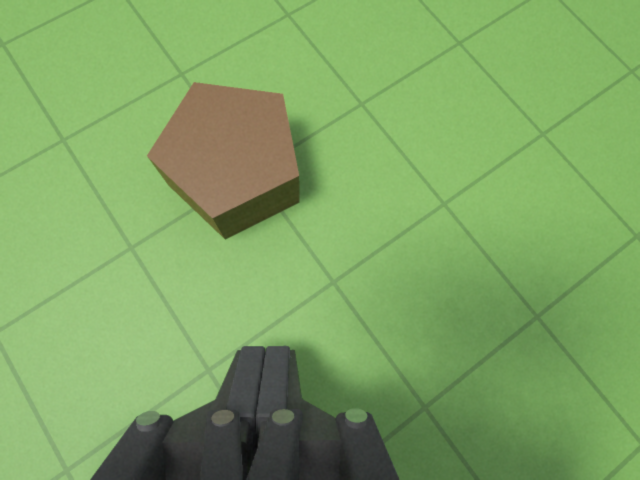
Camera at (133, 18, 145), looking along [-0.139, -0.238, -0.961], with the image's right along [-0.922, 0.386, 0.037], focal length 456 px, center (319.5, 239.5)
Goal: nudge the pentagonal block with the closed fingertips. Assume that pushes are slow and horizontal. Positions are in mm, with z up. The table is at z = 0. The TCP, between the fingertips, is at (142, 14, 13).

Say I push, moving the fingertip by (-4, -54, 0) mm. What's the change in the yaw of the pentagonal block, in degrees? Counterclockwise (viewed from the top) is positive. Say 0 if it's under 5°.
-20

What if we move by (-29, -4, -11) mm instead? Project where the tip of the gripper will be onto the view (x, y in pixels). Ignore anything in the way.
(351, 320)

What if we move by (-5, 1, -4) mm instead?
(284, 365)

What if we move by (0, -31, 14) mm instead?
(220, 257)
